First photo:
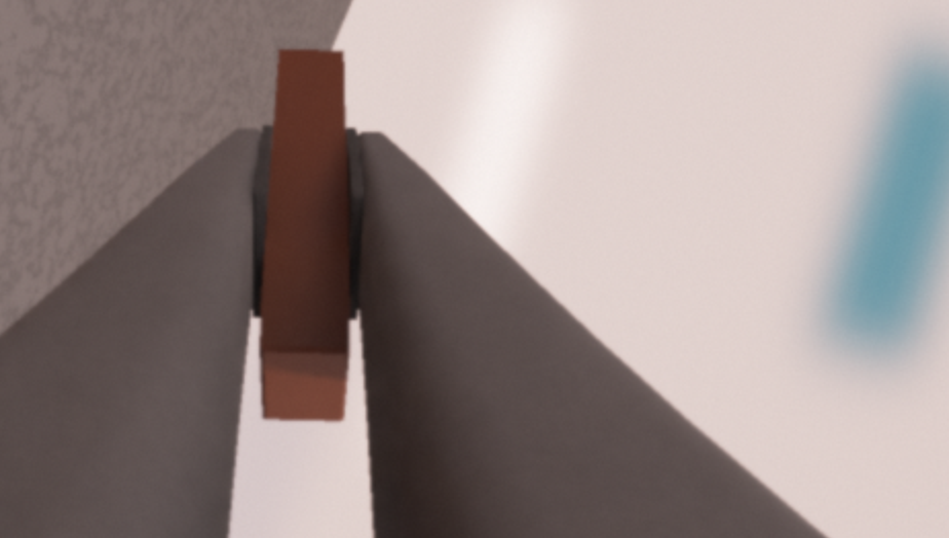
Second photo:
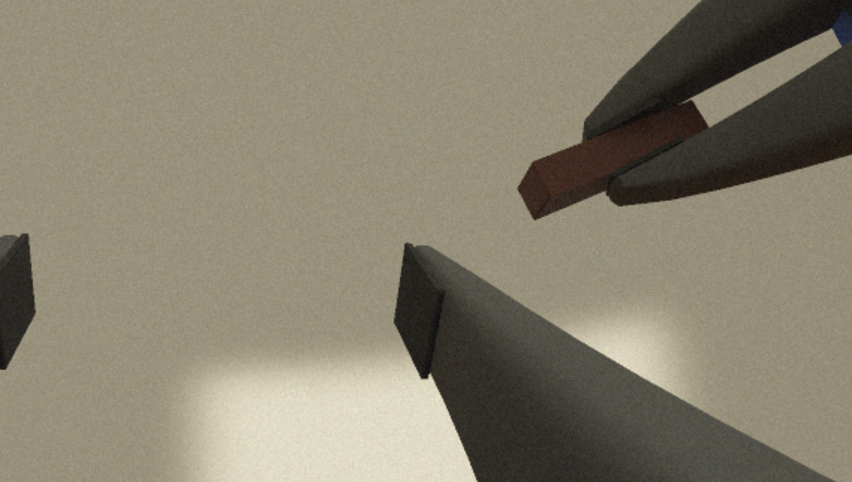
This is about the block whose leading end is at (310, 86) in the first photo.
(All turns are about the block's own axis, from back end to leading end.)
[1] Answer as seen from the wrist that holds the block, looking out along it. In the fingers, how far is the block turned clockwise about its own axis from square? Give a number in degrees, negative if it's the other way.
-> 0.0
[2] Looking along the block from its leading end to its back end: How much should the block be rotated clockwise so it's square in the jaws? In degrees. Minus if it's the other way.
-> 0.0
